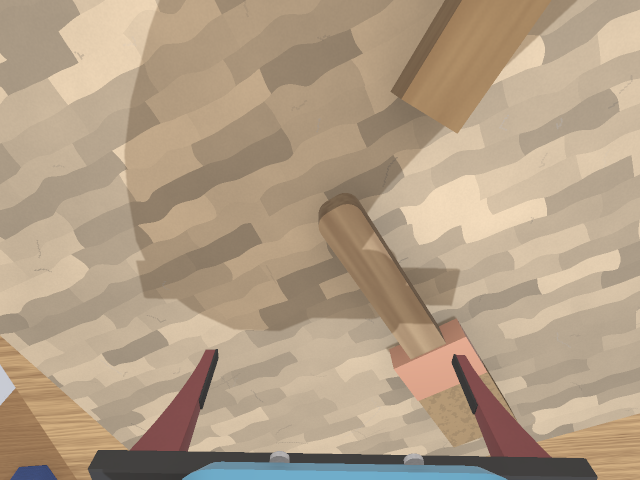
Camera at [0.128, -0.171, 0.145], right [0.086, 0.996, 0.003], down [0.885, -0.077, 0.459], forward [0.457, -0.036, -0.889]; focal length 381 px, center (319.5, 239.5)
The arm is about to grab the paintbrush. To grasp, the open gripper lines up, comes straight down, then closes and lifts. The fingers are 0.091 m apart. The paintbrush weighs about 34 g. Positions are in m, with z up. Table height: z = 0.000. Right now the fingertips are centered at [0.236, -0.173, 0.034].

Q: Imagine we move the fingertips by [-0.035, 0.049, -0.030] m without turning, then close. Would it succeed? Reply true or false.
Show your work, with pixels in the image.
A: Open fingertips: [335, 227] and [554, 233]
Their height above the table: 0.004 m
Way in: a finger hits the paintbrush at [334, 230].
Answer: false
